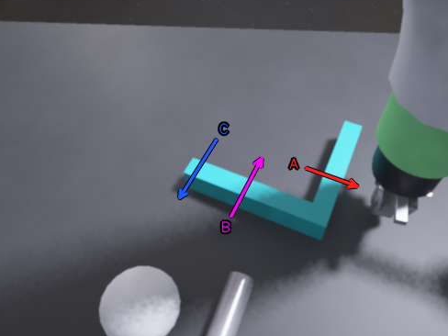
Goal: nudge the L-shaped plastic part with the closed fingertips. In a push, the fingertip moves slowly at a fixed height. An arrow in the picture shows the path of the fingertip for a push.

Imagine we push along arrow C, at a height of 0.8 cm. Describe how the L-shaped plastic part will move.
It slides, and turns counterclockwise by about 20° (seen from above).
